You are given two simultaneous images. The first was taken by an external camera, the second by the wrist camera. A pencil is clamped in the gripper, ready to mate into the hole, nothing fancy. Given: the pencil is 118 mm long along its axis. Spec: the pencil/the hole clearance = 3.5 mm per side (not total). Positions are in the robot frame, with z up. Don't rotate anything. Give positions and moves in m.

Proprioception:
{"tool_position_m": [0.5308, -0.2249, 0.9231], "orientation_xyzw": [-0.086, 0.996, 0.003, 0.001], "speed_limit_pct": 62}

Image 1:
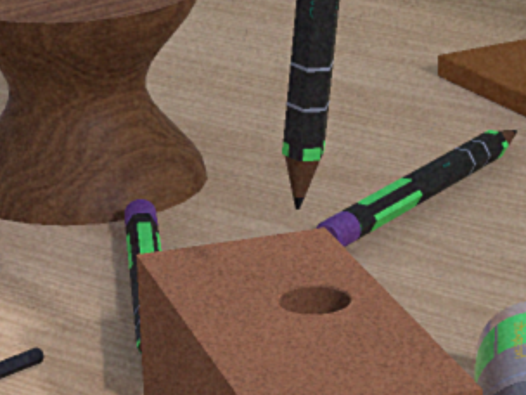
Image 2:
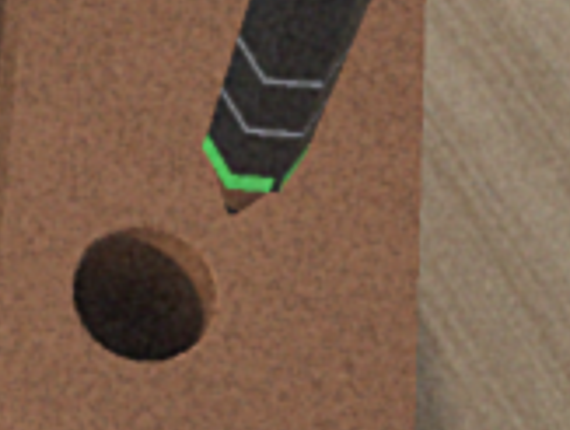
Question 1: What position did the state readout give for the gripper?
[0.5308, -0.2249, 0.9231]
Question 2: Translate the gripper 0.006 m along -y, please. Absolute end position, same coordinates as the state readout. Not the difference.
[0.5308, -0.2309, 0.9231]
